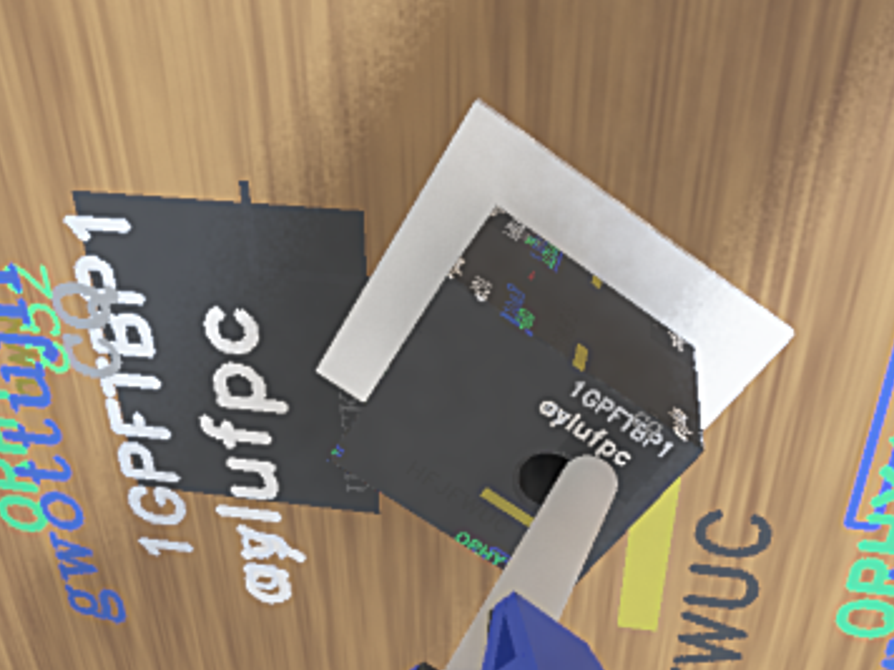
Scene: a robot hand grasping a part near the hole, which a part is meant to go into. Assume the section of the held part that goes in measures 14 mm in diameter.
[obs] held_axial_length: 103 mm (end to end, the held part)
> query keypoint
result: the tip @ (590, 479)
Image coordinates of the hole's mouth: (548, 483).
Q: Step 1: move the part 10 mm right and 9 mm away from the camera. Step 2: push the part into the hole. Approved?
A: Not yet. That move goes the wrong way. Swing the part's back end 9° right and 4° away from the camera, pivoting on its tip. Move the part 10 mm left and 9 mm away from the camera. Then guide it straight in.
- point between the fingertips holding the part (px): (492, 660)
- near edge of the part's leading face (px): (595, 457)
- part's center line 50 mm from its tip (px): (535, 586)
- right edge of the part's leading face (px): (614, 486)
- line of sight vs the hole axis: 32°
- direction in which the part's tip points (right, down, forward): [0.31, -0.41, 0.86]
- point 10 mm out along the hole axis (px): (543, 503)
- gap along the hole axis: 9 mm
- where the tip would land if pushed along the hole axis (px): (592, 462)
